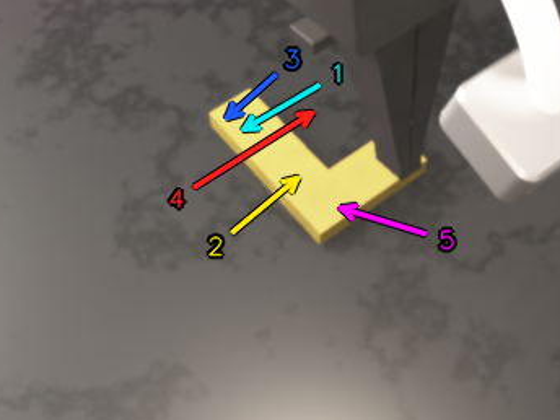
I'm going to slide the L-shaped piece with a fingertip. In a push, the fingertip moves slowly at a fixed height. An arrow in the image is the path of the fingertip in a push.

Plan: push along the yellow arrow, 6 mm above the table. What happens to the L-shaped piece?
It slides along with almost no turn.
